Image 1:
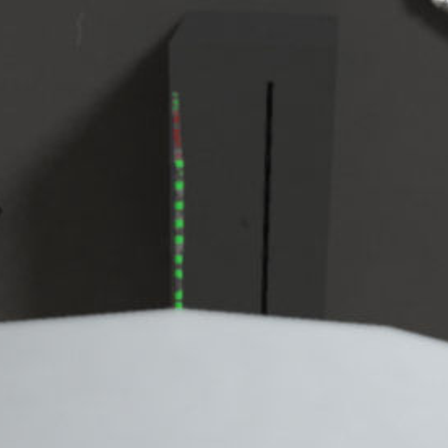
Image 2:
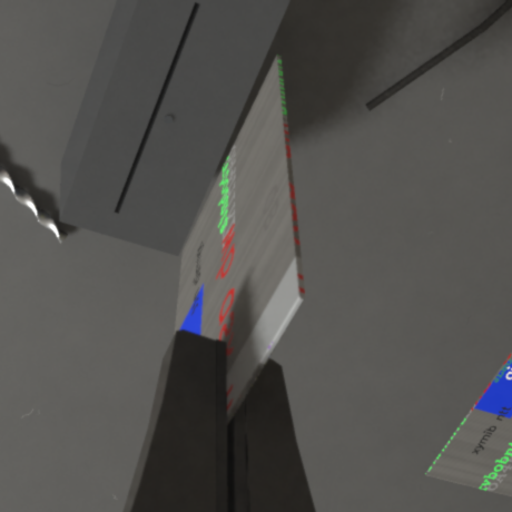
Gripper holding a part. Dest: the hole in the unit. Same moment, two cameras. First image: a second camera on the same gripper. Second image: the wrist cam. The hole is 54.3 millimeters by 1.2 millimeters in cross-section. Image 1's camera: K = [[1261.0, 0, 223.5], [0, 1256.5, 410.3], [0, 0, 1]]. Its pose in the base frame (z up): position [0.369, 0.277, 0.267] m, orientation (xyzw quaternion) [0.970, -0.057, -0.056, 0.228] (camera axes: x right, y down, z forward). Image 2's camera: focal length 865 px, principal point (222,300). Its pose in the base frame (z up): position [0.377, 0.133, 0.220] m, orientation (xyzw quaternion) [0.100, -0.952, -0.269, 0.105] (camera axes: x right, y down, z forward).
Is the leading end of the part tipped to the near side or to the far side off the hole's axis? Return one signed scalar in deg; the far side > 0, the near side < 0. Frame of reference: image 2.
-1.5
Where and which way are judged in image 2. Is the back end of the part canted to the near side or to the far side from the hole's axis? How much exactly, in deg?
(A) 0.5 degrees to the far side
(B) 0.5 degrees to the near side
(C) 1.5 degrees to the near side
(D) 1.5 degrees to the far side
D
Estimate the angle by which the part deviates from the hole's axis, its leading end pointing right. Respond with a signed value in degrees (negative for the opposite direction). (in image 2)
+10.0
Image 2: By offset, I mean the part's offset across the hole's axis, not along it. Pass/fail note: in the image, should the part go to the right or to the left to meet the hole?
To the left
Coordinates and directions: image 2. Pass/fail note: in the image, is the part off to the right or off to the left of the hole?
Off to the right
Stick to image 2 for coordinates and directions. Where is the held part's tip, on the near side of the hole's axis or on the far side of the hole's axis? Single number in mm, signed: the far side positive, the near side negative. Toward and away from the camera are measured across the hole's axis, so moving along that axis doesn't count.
+10.4
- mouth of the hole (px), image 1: (266,218)
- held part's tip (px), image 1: (174,237)
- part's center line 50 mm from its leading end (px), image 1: (176,303)
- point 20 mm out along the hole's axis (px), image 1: (260,252)
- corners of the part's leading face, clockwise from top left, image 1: (172,99), (177,99), (177,365), (172,365)
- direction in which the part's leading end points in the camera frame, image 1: [-0.04, -0.33, 0.94]
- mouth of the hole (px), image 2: (154,114)
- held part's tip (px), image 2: (227,160)
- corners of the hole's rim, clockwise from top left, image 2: (193,6), (198,8), (120,209), (115,208)
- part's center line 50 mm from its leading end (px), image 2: (224,289)
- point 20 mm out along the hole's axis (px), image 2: (162,147)
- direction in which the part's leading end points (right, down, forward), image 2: [0.02, -0.60, 0.80]
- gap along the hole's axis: 14.0 mm
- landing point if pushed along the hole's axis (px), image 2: (219,137)
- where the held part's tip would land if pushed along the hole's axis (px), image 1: (183,214)
